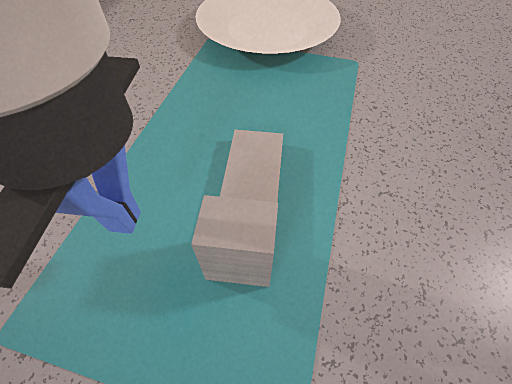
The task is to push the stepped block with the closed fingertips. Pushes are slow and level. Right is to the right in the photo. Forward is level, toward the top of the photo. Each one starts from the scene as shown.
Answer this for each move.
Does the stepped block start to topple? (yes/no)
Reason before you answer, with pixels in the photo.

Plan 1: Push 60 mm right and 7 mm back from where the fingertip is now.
Center of mass: [245, 212]
Path: [124, 220] to [217, 230]
The push is 52 mm up, and the edge of the base is 26 mm past the center of mass.
Tipping takes table friction over about 0.5, and most tables have less.
Answer: no

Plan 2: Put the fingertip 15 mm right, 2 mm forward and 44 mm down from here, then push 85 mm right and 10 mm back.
Center of mass: [245, 212]
Path: [165, 246] to [278, 258]
The push is 8 mm up, and the edge of the base is 26 mm past the center of mass.
Tipping takes table friction over about 3.2, and most tables have less.
Answer: no

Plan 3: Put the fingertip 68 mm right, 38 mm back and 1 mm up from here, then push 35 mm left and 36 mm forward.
Center of mass: [245, 212]
Path: [229, 279] to [176, 222]
The push is 53 mm up, and the edge of the base is 61 mm past the center of mass.
Tipping takes table friction over about 1.2, and most tables have less.
Answer: no

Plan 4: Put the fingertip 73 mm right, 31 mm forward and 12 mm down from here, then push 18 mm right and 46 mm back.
Center of mass: [245, 212]
Path: [241, 192] to [267, 250]
The push is 40 mm up, and the edge of the base is 46 mm past the center of mass.
Tipping takes table friction over about 1.1, and most tables have less.
Answer: no

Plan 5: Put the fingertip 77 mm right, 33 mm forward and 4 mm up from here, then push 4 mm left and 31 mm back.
Center of mass: [245, 212]
Path: [246, 176] to [239, 215]
The push is 56 mm up, and the edge of the base is 49 mm past the center of mass.
Tipping takes table friction over about 0.9, and most tables have less.
Answer: no

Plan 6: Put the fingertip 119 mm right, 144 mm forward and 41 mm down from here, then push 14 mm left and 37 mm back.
Center of mass: [245, 212]
Path: [289, 117] to [278, 144]
The push is 11 mm up, and the edge of the base is 53 mm past the center of mass.
Tipping takes table friction over about 4.8, and most tables have less.
Answer: no

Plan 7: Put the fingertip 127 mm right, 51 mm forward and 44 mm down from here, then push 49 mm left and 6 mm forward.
Center of mass: [245, 212]
Path: [306, 194] to [249, 188]
The push is 8 mm up, and the edge of the base is 28 mm past the center of mass.
Tipping takes table friction over about 3.5, and most tables have less.
Answer: no
